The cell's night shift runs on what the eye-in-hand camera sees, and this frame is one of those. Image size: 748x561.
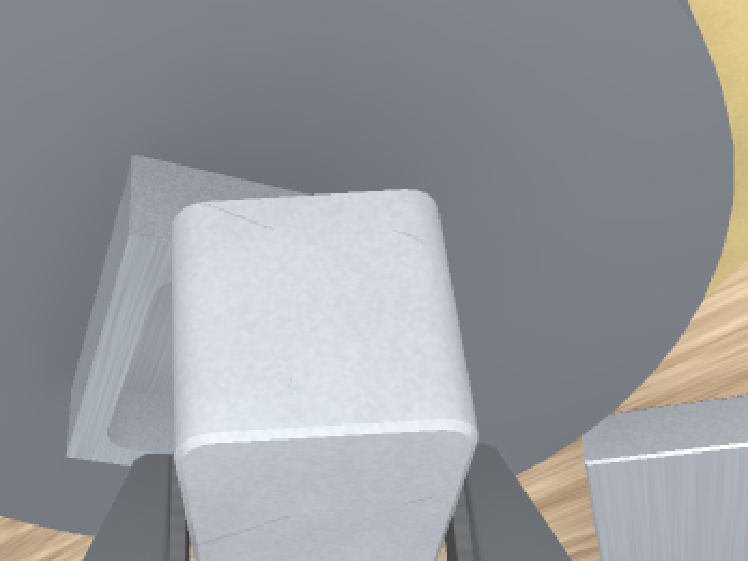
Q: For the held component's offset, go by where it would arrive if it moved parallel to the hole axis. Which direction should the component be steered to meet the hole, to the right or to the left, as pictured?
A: It should be steered to the left.
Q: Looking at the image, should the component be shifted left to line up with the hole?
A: Yes
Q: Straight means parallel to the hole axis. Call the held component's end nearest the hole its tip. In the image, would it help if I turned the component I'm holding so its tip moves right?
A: Yes
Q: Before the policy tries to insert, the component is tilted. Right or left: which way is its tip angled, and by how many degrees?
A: Left, 1.7 degrees
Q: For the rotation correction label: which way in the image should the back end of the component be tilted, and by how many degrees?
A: Left, 1.7°
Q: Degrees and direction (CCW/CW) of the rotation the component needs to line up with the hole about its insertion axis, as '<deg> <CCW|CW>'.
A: 19.5 CW
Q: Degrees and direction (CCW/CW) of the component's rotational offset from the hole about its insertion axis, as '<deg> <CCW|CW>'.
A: 19.5 CCW
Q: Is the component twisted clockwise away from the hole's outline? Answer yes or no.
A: No
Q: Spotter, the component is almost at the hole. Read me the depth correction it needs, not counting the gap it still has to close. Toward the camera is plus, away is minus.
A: -29.4 mm
